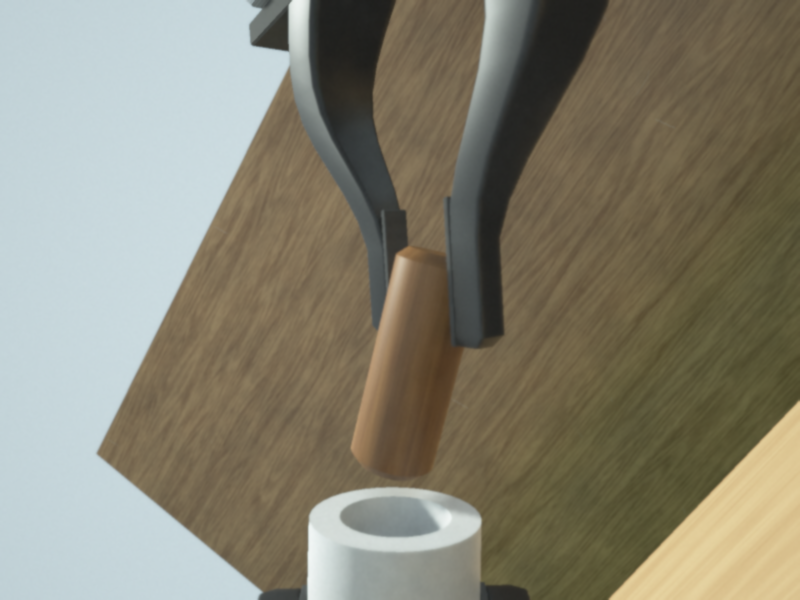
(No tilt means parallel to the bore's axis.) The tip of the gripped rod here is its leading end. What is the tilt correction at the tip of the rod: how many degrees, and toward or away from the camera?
10° toward the camera
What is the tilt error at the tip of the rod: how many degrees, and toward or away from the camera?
10° away from the camera
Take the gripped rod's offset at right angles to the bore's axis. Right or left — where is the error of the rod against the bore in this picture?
Left
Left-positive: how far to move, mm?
-1.1 mm
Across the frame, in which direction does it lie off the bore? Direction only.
left
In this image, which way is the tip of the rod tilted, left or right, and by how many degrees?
Left, 12 degrees
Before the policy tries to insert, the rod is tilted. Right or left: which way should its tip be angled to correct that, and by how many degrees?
Right, 12 degrees
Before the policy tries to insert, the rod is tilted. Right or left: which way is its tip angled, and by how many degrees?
Left, 12 degrees
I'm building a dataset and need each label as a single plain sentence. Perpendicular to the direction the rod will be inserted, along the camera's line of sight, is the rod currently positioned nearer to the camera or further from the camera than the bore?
It is positioned further from the camera.
